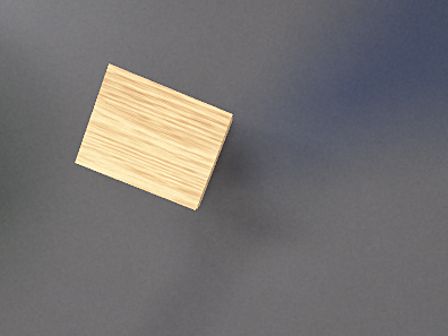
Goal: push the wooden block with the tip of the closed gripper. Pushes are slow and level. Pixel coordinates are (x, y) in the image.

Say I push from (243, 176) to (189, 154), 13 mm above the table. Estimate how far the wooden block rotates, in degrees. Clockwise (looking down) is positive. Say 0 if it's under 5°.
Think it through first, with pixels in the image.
In the image, it goes mostly left.
The center of mass is at (157, 140).
The push's line passes through the center of mass.
Pushing left, through the center of mass, slides it with almost no turn.
Answer: 0
